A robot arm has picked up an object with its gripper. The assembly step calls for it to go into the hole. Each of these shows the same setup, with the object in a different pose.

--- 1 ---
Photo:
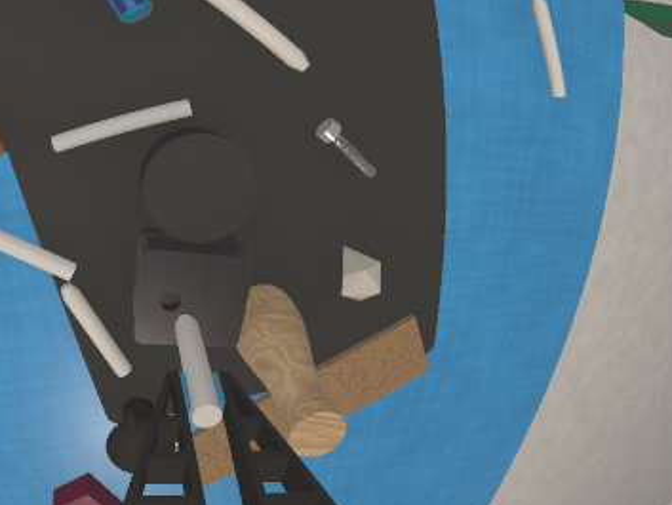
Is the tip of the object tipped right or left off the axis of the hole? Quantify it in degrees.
0.0°

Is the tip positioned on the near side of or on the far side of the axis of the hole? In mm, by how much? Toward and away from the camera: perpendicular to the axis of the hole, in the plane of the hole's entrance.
Near side, 1.6 mm

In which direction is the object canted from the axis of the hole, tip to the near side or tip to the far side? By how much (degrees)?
0.0°

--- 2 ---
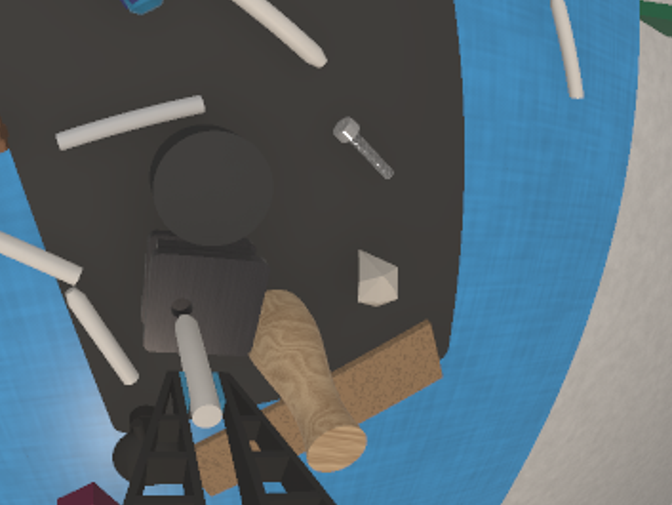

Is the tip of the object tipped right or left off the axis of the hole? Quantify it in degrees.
0.0°

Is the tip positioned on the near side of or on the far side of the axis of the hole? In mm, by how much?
0.0 mm

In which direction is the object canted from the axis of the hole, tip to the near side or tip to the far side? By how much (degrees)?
0.0°
